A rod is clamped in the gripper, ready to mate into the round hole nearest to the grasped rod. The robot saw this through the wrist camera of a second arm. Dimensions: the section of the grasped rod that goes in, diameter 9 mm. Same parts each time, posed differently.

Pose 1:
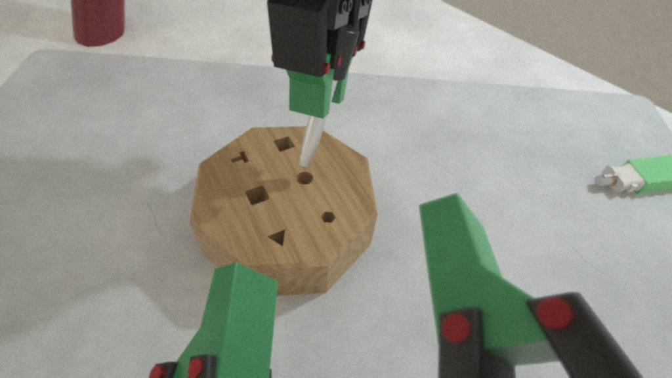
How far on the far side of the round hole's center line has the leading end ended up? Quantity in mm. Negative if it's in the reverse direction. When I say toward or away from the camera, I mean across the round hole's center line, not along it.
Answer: 0.0

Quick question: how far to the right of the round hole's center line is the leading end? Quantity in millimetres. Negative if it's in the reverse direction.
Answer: 0.0
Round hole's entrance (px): [304, 178]

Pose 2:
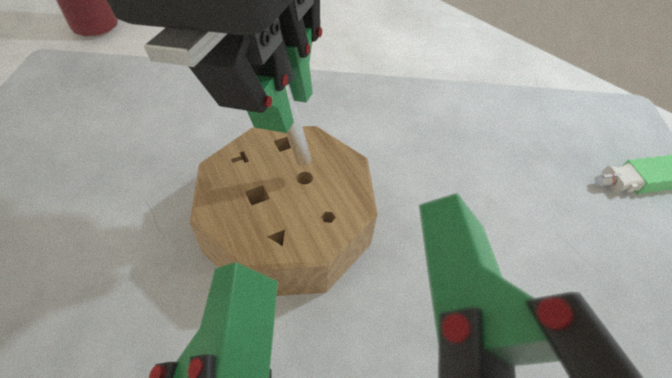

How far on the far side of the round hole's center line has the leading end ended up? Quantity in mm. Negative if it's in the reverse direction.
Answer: 1.4

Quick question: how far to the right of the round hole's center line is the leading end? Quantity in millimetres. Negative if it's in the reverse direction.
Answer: 0.0
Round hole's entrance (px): [304, 178]

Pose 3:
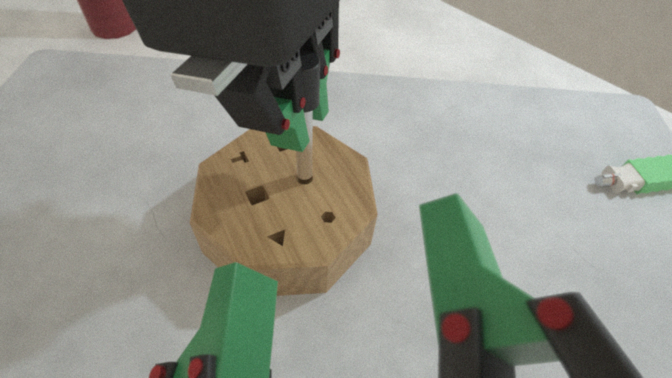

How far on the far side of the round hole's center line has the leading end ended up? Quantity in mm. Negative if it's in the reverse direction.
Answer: 0.0

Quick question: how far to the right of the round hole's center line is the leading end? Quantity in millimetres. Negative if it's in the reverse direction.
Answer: 0.0
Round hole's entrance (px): [304, 178]

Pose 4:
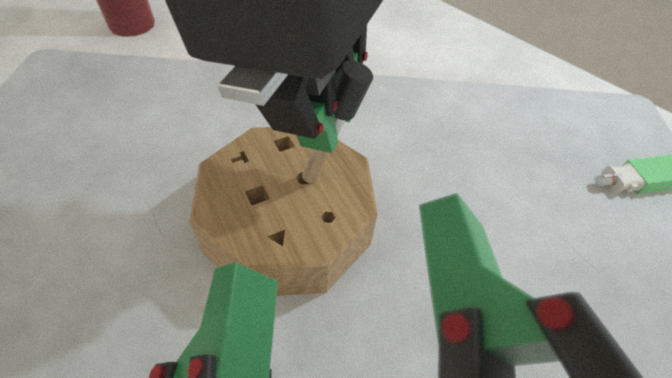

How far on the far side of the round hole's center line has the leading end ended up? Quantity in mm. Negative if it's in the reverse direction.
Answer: -0.8

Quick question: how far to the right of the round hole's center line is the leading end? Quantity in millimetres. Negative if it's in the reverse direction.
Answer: 2.5
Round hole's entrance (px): [304, 178]
